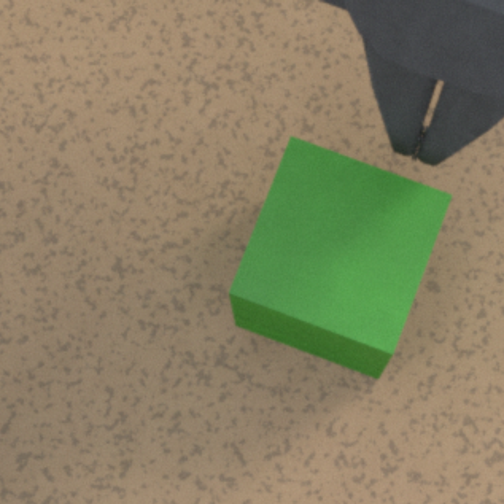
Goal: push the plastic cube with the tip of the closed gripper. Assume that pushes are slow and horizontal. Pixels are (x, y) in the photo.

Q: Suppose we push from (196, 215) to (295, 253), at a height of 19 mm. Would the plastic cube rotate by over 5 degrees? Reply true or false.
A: false
